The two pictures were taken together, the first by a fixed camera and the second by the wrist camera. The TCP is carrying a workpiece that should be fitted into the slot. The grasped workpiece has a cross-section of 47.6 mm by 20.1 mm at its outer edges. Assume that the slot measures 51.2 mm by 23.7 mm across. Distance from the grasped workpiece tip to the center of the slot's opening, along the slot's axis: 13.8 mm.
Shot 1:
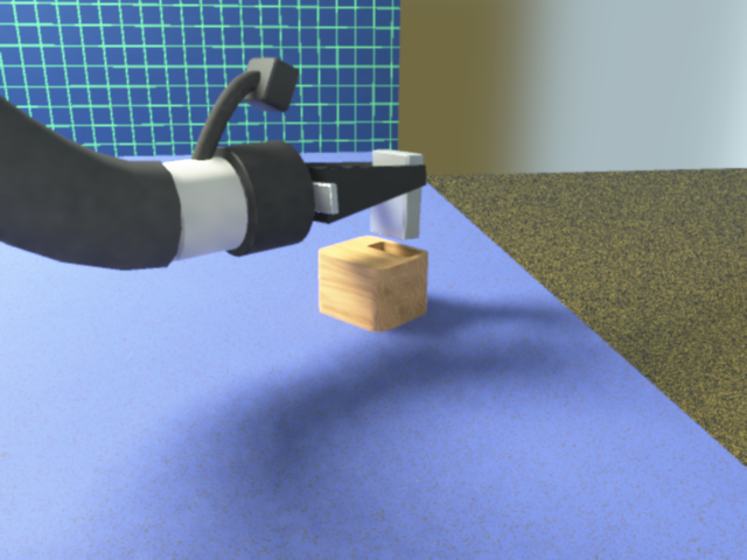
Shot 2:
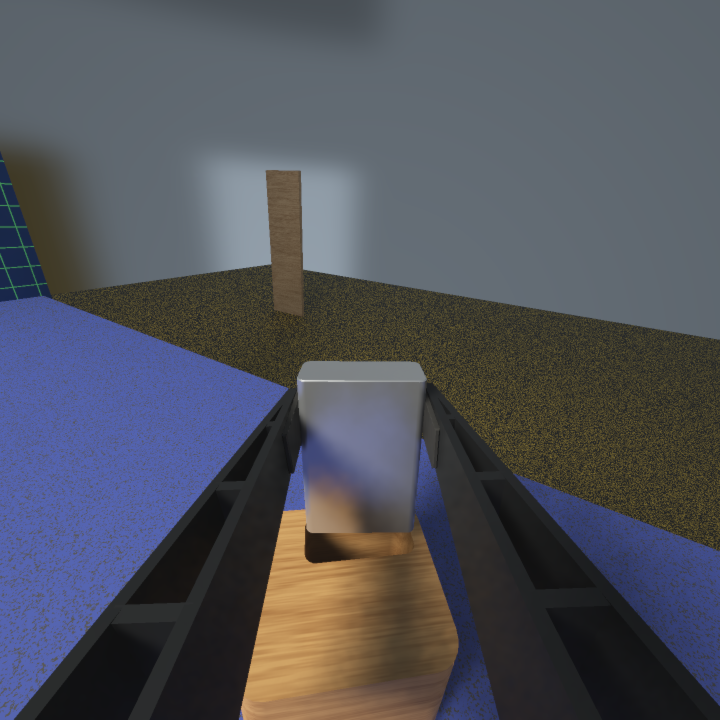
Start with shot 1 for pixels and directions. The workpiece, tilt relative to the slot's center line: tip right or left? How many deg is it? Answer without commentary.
left, 2 degrees
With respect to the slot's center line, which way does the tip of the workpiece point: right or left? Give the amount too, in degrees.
left, 2 degrees
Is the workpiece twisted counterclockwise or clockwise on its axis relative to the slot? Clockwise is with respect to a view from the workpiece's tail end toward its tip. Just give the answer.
clockwise
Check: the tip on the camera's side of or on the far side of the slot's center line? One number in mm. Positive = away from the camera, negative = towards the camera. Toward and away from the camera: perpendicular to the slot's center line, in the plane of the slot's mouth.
0
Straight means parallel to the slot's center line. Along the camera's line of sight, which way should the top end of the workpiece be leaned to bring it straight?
Toward the camera
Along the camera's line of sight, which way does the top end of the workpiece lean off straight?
Away from the camera
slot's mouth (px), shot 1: [394, 249]
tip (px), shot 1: [394, 234]
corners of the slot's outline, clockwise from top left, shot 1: [364, 246], [381, 240], [424, 252], [407, 258]
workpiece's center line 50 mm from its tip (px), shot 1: [396, 178]
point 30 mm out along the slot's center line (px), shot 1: [394, 216]
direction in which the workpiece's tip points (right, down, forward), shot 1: [-0.04, 0.96, 0.26]
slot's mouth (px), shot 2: [358, 534]
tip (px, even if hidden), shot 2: [360, 515]
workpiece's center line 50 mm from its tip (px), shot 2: [361, 421]
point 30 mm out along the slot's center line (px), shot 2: [362, 488]
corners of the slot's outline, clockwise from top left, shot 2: [305, 518], [403, 510], [416, 552], [304, 564]
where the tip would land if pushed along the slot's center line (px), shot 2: [358, 535]
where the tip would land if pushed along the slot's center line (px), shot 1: [394, 249]
